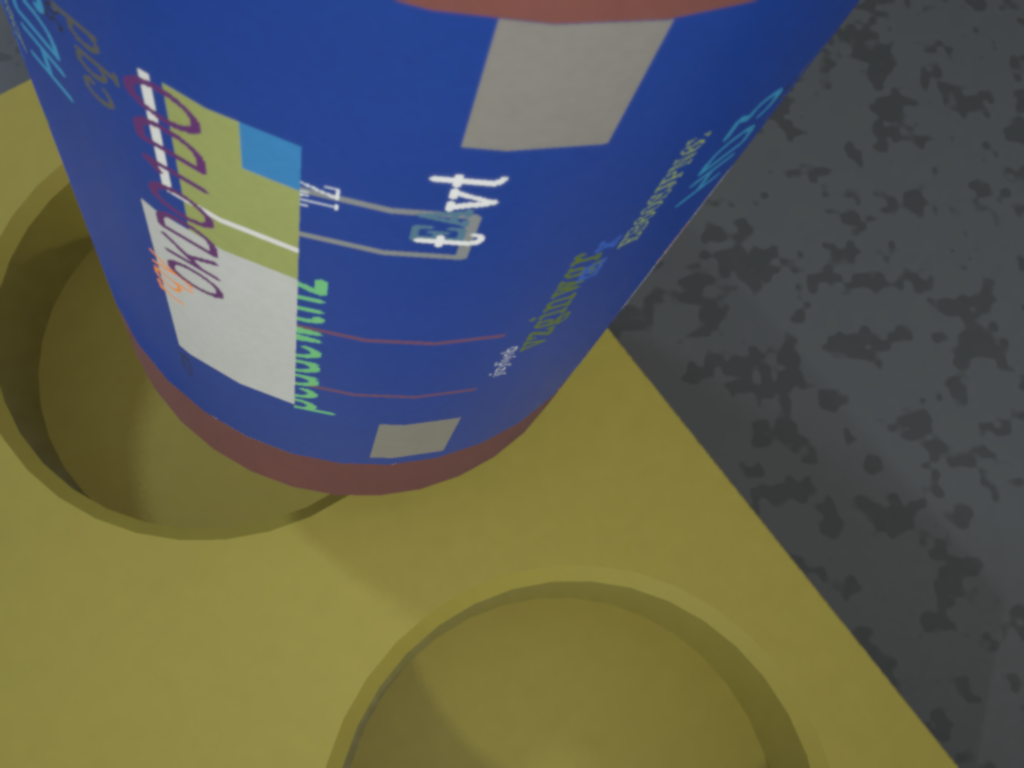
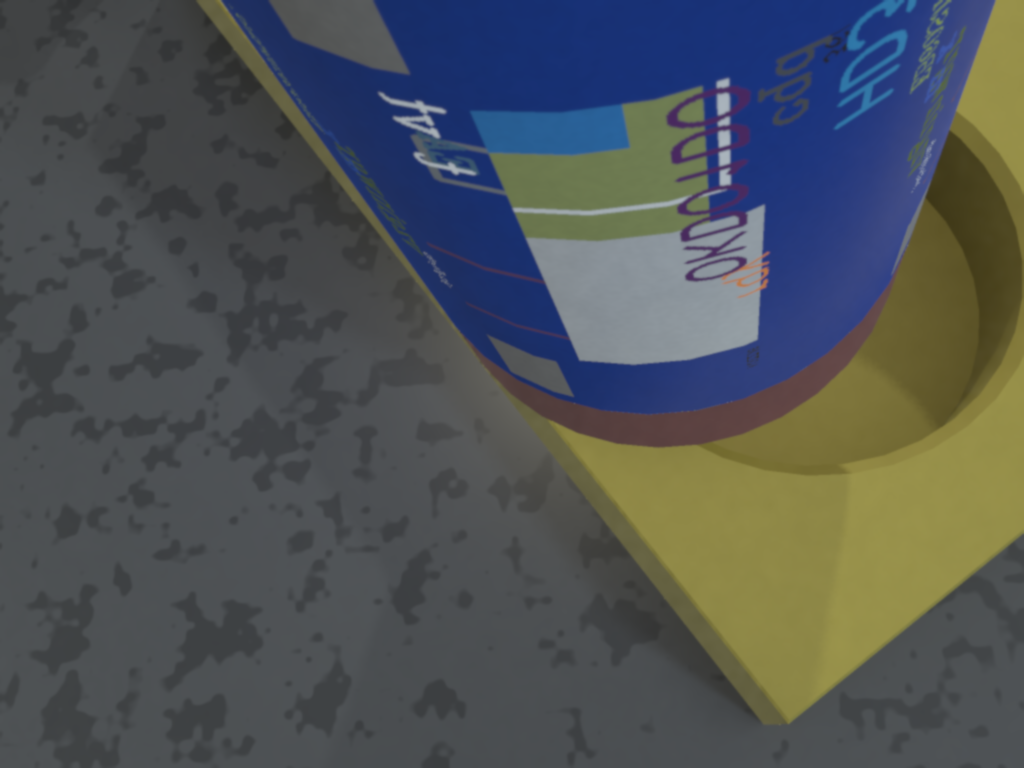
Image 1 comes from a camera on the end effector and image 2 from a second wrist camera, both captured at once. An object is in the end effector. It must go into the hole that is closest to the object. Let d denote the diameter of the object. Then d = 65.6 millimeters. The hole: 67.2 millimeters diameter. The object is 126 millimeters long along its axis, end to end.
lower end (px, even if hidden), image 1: (360, 277)
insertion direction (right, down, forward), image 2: [0.08, 0.31, 0.95]
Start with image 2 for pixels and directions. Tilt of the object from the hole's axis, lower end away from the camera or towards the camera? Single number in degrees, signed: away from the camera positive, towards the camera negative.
+3
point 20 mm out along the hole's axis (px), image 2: (828, 189)
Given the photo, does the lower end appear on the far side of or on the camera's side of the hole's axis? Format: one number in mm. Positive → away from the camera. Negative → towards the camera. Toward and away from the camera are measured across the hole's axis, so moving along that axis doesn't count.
-7.8
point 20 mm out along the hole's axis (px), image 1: (191, 250)
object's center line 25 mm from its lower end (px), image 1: (374, 193)
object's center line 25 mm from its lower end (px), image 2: (650, 148)
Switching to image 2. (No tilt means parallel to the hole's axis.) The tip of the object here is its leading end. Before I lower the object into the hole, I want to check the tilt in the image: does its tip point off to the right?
Yes
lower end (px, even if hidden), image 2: (663, 234)
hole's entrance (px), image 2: (802, 251)
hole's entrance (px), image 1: (218, 308)
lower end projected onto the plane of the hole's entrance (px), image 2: (659, 263)
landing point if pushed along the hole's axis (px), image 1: (364, 305)
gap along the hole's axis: 10.3 mm
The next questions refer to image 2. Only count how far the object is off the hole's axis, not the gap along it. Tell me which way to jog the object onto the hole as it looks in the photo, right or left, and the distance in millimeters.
Right, 20.7 millimeters
